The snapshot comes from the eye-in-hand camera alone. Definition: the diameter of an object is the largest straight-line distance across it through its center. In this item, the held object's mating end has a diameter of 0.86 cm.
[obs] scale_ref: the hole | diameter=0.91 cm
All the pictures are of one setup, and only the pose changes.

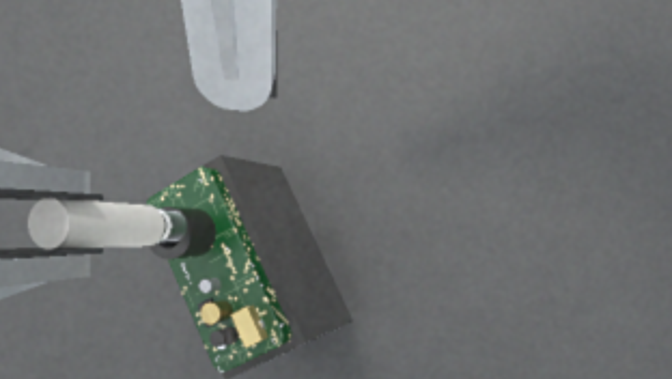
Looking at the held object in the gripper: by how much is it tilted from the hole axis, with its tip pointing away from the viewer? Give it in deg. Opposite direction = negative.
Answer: 2
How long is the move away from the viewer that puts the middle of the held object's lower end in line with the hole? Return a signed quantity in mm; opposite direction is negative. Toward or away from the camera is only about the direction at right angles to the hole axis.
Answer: 4
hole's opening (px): (168,233)

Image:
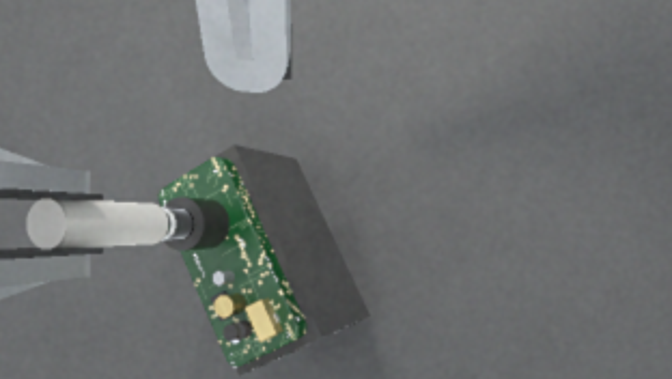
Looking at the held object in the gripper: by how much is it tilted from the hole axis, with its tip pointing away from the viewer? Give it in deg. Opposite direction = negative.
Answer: 0
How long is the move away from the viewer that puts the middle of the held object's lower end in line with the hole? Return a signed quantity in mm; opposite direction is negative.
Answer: 0
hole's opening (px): (180,223)
